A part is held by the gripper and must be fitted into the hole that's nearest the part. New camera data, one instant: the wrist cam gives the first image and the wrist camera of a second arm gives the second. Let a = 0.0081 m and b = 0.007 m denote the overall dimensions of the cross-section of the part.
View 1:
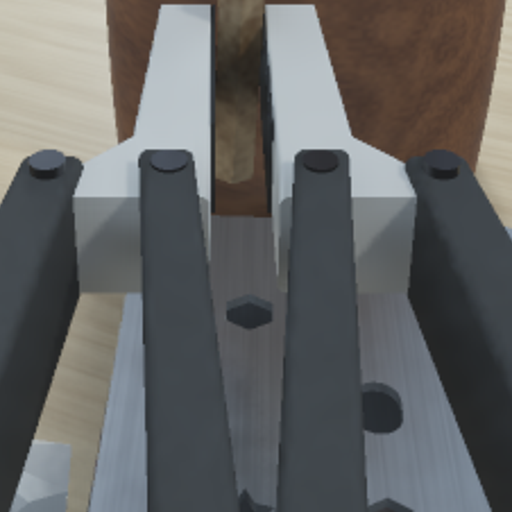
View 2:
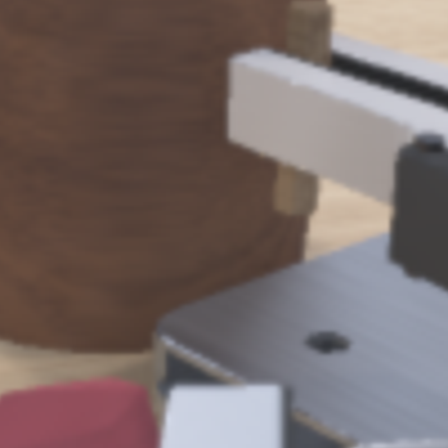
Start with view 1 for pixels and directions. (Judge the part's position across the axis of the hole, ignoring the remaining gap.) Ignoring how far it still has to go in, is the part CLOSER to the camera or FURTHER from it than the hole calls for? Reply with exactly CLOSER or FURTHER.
FURTHER

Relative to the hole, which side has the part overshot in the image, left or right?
Left

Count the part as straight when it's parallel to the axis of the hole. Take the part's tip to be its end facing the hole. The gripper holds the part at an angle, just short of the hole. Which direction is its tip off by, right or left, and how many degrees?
Left, 2 degrees

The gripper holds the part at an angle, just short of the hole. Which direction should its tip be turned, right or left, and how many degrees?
Right, 2 degrees

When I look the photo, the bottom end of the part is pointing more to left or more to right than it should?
left
